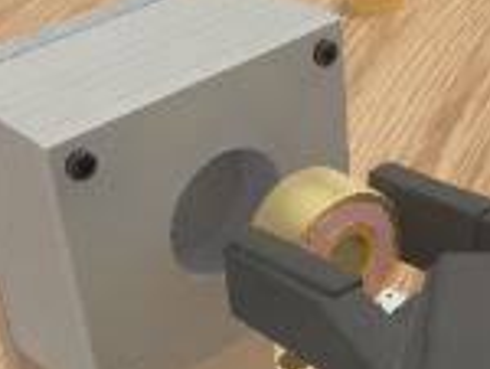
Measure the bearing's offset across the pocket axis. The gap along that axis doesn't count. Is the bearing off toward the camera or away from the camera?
away from the camera
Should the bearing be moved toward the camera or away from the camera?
toward the camera
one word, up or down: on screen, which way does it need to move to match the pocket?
down
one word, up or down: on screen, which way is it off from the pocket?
up
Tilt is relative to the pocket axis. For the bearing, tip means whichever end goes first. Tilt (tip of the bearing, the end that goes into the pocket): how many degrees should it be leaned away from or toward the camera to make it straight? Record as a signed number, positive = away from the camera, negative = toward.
-5°
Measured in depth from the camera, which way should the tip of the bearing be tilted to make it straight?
Toward the camera
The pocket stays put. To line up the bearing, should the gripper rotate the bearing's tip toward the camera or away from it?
Rotate the tip 5° toward the camera.
